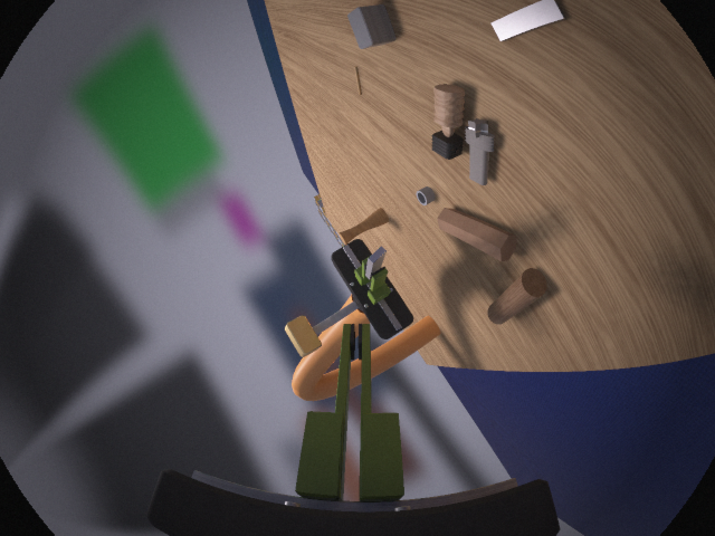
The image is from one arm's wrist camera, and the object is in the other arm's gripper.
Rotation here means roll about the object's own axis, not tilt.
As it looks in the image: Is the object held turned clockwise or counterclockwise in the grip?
counterclockwise
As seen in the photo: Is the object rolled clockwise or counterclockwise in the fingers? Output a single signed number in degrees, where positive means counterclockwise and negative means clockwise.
12
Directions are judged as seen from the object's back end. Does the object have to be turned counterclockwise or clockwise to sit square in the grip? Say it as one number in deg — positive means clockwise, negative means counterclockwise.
-12
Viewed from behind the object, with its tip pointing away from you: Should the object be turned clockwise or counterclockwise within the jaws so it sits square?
counterclockwise
